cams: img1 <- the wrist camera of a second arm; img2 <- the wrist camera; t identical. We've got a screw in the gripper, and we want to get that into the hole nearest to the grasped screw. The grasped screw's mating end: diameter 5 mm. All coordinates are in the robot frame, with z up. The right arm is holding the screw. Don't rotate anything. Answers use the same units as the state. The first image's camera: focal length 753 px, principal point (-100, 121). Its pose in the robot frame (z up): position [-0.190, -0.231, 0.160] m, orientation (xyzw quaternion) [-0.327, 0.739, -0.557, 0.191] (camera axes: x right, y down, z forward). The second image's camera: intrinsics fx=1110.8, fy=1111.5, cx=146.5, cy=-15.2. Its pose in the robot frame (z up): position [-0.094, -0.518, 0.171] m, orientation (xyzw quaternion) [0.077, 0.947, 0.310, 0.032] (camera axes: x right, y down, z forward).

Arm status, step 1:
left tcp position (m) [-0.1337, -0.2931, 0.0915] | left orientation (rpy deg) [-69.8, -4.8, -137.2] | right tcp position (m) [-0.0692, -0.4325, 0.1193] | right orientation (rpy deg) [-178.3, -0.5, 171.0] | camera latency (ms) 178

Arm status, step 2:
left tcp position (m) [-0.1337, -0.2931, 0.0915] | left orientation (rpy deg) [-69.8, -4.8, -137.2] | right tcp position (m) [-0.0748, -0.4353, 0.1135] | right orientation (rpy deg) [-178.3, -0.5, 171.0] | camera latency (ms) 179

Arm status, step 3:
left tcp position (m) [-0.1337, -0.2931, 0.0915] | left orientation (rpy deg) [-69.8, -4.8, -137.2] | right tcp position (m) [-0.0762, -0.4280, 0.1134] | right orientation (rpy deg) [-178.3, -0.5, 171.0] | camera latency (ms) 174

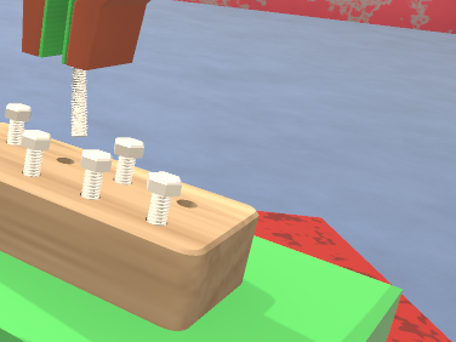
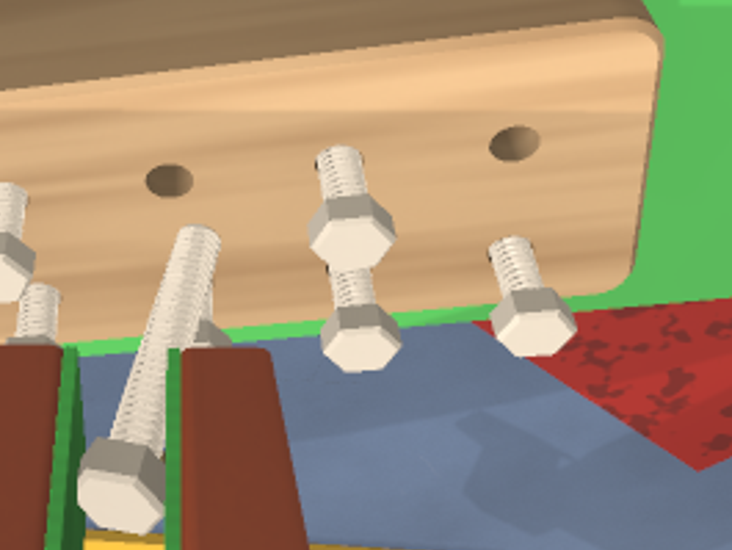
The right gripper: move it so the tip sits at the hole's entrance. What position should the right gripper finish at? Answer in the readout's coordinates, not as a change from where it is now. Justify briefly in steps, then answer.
Now at [-0.0762, -0.4280, 0.1134]
Move by [0.0033, 0.0000, -0.0090]
x: -0.0762 + 0.0033 = -0.0729
y: -0.4280 + 0.0000 = -0.4280
z: 0.1134 - 0.0090 = 0.1044
Answer: [-0.0729, -0.4280, 0.1044]
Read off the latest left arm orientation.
[-69.8, -4.8, -137.2]
